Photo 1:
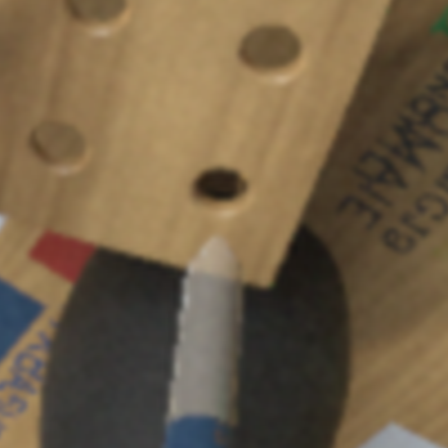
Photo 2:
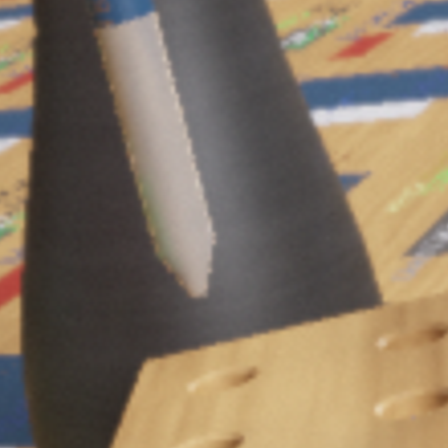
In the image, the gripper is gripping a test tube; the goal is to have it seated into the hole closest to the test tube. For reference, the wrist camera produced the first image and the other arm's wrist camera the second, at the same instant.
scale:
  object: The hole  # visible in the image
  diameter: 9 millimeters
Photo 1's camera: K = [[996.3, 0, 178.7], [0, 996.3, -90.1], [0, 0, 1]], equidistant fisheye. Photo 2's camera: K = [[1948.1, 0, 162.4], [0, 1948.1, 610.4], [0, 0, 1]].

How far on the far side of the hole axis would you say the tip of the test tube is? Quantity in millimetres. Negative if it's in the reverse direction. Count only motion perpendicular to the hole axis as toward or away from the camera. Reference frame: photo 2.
-0.1
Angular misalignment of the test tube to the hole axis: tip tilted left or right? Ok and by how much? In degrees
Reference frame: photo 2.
0 deg
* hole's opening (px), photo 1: (221, 192)
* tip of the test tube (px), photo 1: (218, 241)
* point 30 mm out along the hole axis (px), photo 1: (210, 321)
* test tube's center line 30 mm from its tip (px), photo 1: (204, 388)
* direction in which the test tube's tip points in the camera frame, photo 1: [0.09, -0.36, 0.93]
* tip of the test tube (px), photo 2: (198, 295)
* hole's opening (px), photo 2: (222, 379)
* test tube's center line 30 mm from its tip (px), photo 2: (140, 78)
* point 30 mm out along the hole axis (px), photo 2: (166, 171)
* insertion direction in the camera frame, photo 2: [0.27, 0.88, 0.39]
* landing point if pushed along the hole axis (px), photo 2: (221, 380)
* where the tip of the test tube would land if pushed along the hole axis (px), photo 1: (222, 192)
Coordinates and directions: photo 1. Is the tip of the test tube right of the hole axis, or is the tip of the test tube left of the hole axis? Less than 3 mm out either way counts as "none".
none
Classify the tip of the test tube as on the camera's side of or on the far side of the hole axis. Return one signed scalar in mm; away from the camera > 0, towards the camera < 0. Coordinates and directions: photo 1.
-0.1
